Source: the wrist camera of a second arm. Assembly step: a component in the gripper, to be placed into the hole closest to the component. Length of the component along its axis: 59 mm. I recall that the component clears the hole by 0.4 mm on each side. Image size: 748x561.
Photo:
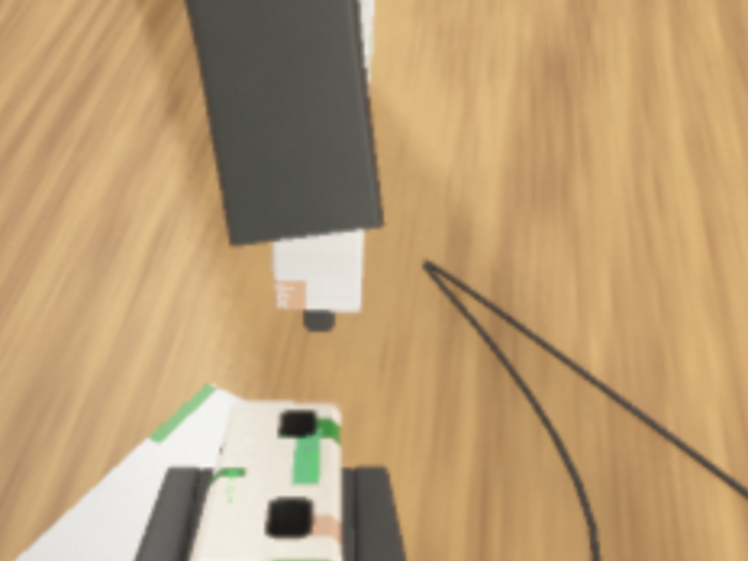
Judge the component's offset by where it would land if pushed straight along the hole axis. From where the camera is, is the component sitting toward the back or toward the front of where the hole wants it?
front
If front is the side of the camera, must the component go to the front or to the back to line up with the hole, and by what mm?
To the back, 5 mm.
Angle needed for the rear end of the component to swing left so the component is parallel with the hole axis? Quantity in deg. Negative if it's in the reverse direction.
0.5
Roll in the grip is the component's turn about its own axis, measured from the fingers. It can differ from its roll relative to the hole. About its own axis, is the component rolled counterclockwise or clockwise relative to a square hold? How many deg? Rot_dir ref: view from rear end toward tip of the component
2.6° clockwise
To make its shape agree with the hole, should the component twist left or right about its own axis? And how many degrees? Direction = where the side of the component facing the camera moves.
2.8° right
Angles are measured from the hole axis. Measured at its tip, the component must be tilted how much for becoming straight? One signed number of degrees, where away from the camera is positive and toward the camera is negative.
-19.9°
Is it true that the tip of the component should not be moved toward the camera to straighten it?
No
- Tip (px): (320, 311)
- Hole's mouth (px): (298, 422)
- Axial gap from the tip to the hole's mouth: 22 mm
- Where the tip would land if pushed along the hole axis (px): (321, 434)
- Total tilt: 19.9°
